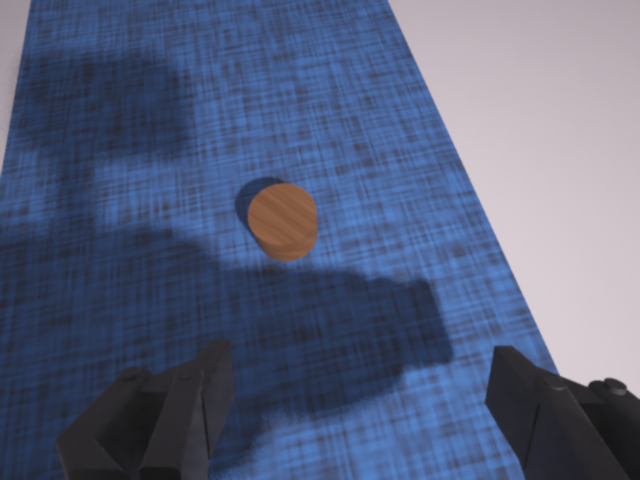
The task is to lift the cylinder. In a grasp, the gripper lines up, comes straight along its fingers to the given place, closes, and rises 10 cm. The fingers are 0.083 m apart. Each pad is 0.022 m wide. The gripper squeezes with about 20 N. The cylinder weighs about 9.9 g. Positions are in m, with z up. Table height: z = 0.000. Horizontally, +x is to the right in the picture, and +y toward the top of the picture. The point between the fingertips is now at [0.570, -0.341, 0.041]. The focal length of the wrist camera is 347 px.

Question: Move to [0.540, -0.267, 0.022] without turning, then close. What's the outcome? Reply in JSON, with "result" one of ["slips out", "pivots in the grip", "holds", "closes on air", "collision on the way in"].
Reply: {"result": "holds"}

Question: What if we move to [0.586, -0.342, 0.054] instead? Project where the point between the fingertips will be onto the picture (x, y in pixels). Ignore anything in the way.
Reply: [420, 375]

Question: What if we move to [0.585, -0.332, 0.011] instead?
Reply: [388, 351]
